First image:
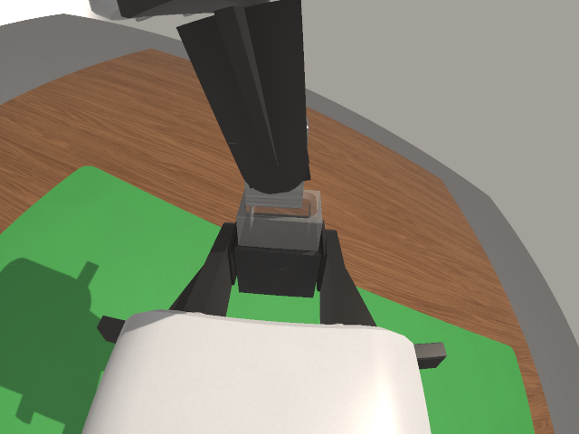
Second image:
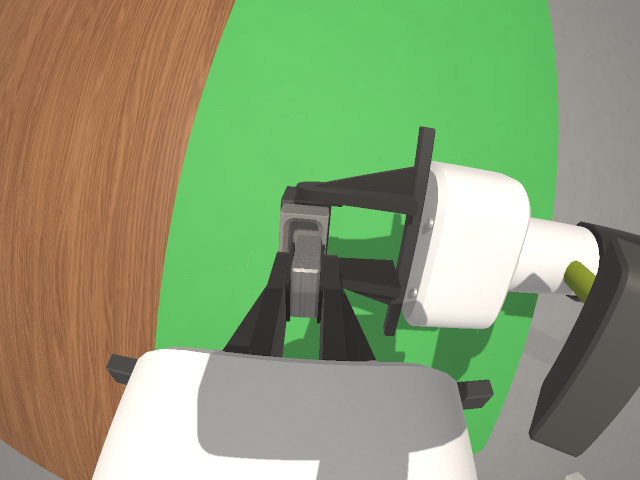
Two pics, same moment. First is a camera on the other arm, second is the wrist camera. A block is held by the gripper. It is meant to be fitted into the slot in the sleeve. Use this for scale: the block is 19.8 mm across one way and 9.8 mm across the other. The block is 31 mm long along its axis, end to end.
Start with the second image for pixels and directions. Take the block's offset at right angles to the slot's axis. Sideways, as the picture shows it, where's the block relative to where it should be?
Too far right
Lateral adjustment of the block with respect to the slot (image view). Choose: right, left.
Left
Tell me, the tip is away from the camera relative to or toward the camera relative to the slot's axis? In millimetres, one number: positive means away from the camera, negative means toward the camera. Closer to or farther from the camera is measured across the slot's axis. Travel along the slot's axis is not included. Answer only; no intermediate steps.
2.2
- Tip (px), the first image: (274, 200)
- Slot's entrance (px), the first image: (281, 202)
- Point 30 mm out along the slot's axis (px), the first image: (284, 127)
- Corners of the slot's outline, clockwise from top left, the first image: (253, 191), (311, 194), (311, 215), (248, 210)
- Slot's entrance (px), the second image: (302, 248)
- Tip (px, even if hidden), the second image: (308, 256)
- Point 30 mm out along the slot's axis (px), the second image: (296, 282)
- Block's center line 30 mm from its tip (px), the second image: (304, 294)
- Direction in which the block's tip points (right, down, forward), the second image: [0.03, -0.39, 0.92]
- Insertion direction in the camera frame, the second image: [0.03, -0.39, 0.92]
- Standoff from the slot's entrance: 2.9 mm
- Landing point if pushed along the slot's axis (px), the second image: (308, 253)
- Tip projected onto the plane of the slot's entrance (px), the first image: (273, 206)
